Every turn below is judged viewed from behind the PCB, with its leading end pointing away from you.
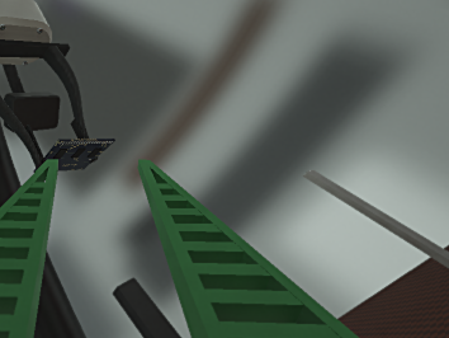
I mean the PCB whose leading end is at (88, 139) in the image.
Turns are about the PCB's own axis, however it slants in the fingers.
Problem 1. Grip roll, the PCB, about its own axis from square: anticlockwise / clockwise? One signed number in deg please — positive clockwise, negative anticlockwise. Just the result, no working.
-10

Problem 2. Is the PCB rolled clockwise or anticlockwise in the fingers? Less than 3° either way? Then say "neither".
anticlockwise
